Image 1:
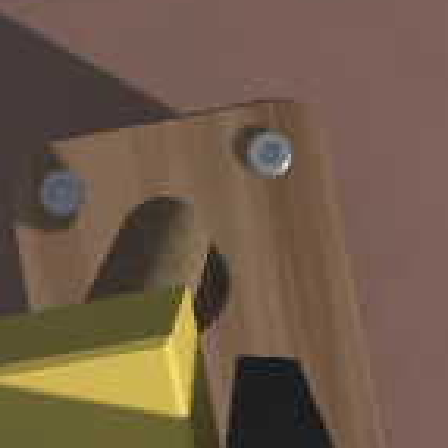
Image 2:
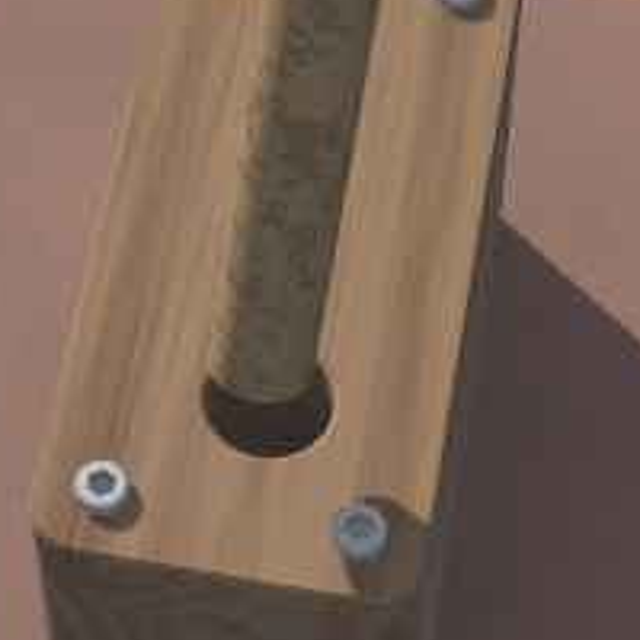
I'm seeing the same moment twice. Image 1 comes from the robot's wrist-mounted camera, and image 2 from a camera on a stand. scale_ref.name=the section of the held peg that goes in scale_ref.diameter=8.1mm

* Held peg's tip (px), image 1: [164, 241]
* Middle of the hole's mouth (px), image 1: [172, 283]
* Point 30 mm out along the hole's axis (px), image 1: [147, 229]
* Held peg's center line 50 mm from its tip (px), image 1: [109, 383]
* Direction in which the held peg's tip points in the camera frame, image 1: [0.03, -0.29, 0.96]
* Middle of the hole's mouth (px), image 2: [270, 398]
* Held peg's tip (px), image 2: [259, 366]
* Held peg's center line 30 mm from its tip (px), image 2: [313, 44]
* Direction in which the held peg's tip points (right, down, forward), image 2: [-0.11, 0.83, 0.55]
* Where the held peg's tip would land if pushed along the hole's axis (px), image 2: [260, 425]
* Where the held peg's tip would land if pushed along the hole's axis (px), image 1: [171, 256]
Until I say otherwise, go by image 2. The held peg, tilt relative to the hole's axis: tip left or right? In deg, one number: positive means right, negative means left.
-8
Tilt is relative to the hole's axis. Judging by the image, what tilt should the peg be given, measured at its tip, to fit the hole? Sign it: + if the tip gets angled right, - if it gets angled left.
8°
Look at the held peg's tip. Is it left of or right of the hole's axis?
Left
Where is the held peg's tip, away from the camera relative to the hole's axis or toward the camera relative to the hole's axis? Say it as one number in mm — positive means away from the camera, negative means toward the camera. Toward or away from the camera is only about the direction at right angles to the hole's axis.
-2.4
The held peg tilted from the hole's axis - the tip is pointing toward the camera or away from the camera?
Toward
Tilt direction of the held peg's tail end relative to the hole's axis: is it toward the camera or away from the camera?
Away
